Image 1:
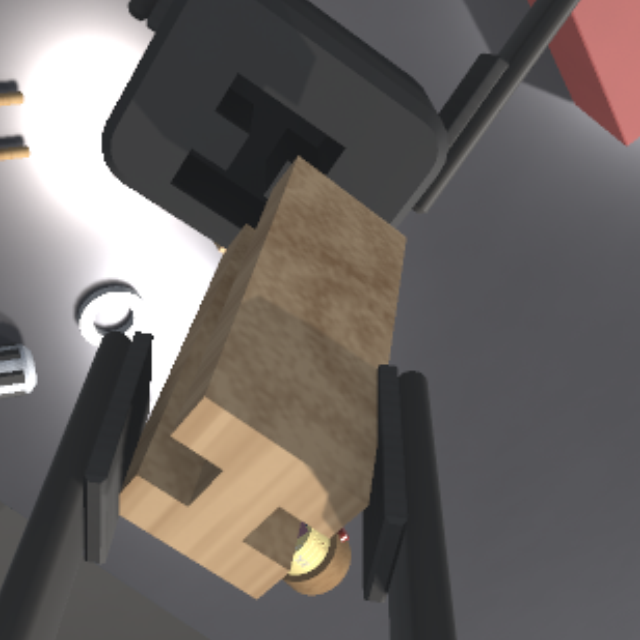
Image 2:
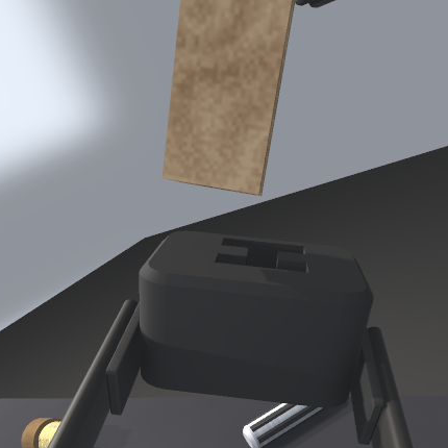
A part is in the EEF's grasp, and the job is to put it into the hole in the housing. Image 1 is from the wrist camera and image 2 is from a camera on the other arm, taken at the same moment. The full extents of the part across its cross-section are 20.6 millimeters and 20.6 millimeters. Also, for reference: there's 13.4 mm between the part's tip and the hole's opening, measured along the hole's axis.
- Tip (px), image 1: (312, 245)
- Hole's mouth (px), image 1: (256, 165)
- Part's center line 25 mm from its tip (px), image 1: (286, 329)
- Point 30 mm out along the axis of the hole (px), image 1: (250, 226)
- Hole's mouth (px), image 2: (262, 253)
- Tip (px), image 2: (216, 188)
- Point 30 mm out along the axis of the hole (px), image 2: (279, 111)
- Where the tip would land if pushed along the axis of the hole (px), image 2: (212, 245)
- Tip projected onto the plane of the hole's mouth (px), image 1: (310, 217)
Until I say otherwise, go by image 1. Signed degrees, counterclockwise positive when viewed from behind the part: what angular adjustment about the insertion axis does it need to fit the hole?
+2
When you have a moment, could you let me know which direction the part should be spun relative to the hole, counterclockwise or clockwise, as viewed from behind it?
Counterclockwise
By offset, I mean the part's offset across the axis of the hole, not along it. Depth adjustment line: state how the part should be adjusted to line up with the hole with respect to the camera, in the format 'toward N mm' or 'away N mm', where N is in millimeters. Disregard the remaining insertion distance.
toward 8.7 mm
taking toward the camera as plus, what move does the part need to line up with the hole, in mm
+8.7 mm
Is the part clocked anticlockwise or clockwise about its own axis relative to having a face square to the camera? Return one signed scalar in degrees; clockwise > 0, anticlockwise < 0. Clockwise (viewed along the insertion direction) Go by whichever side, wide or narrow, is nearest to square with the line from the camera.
21
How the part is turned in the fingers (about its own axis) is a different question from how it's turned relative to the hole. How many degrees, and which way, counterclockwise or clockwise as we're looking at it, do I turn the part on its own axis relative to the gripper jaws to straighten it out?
28 degrees counterclockwise
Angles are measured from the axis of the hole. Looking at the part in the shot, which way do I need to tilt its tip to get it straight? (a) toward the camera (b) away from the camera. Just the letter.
b
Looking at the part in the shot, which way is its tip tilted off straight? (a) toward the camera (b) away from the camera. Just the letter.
a
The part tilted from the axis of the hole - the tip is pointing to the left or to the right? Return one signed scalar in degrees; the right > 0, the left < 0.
9
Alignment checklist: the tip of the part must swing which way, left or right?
left
